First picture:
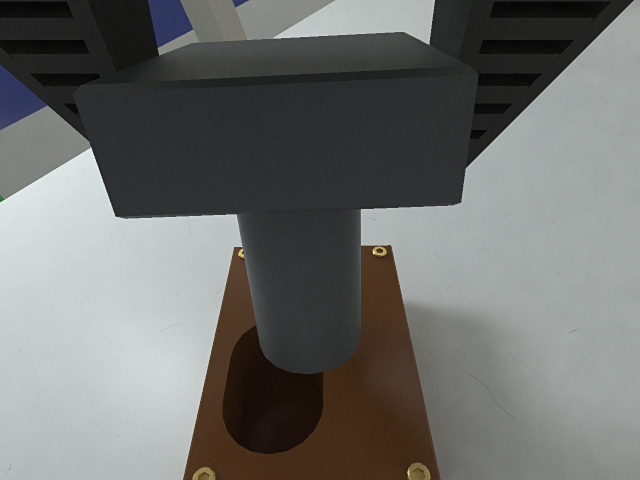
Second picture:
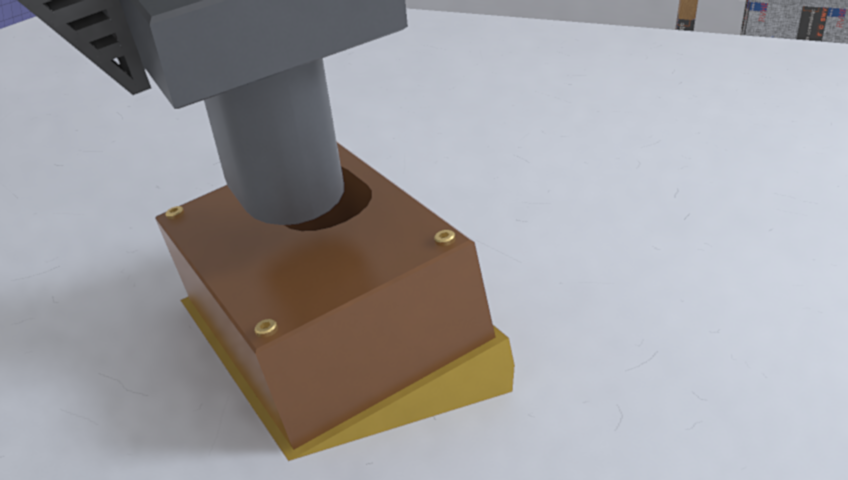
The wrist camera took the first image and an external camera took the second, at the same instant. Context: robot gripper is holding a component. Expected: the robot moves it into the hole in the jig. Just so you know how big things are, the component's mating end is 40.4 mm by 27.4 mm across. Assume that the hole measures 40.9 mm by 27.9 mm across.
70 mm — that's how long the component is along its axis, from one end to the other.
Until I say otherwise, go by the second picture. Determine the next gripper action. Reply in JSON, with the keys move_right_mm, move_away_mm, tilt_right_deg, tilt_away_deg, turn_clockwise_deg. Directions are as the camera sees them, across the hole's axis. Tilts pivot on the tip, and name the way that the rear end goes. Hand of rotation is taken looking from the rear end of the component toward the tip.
{"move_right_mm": 7.5, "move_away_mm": 12.9, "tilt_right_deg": -5, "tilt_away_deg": 9, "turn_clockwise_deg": -1}
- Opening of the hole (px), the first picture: (275, 377)
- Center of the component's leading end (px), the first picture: (311, 315)
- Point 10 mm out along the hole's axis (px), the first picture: (272, 358)
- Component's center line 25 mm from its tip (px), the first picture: (304, 241)
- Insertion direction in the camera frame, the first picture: [0.00, 0.76, 0.65]
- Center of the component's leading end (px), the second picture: (283, 179)
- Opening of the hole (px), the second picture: (316, 195)
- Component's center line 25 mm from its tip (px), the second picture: (266, 102)
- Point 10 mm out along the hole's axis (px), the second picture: (306, 166)
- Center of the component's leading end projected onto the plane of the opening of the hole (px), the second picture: (298, 224)
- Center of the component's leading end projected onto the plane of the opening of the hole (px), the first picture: (312, 345)

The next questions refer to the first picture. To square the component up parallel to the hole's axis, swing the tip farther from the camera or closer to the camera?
Farther
